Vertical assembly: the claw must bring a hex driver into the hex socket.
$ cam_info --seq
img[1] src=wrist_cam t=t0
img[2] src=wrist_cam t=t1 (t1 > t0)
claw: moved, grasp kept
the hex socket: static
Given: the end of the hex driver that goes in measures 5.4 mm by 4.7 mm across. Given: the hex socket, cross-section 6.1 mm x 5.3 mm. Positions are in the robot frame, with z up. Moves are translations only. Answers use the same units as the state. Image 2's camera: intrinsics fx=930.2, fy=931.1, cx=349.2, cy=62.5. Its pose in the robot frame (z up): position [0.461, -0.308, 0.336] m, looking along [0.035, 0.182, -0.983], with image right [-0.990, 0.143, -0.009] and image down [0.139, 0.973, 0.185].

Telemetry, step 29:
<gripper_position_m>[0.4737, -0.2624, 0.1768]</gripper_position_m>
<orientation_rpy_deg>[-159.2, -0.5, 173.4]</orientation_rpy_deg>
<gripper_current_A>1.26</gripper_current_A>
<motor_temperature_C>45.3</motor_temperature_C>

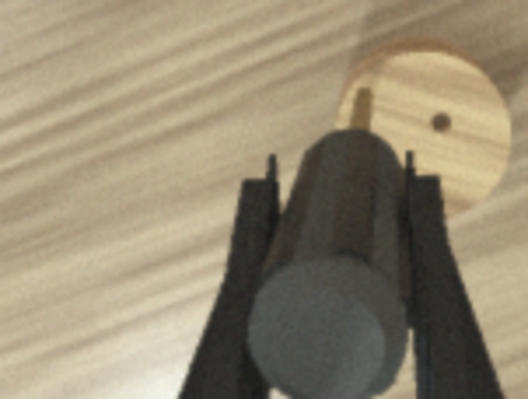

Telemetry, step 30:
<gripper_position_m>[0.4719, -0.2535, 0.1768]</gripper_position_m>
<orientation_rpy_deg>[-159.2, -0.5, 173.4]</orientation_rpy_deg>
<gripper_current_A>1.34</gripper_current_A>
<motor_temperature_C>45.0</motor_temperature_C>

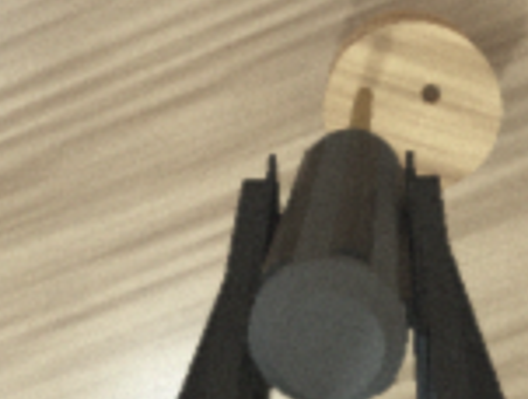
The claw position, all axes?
[0.4719, -0.2535, 0.1768]
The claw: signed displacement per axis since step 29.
[-0.0018, 0.0089, 0.0000]
